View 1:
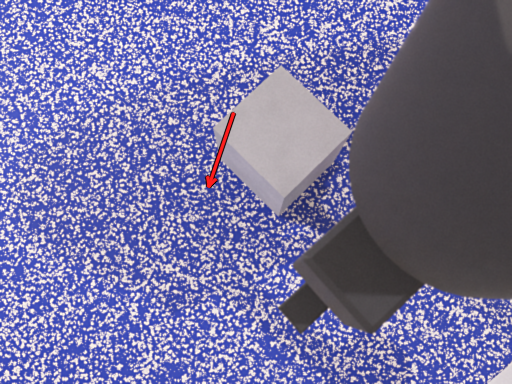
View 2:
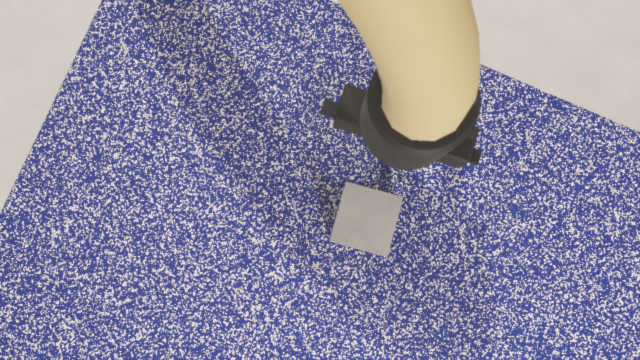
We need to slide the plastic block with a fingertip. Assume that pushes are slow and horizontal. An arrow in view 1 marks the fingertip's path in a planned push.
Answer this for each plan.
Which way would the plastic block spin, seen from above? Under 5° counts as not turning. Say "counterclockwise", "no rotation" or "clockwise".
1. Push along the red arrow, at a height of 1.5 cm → counterclockwise
